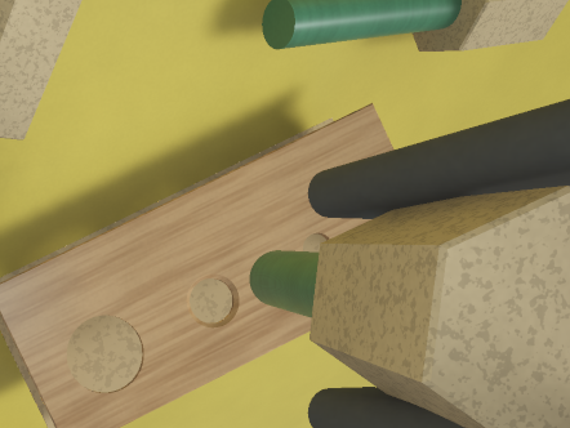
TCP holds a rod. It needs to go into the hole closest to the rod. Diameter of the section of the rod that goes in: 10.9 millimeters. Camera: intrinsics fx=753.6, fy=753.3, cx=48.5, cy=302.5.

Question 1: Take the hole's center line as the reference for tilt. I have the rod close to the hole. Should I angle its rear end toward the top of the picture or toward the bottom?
Top

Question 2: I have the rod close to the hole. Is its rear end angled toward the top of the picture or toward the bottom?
Bottom

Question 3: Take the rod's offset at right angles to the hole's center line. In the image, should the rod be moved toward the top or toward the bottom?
Bottom

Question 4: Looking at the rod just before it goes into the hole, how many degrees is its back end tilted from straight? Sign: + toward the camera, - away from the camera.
+5.0°

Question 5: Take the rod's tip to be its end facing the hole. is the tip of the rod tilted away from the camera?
yes
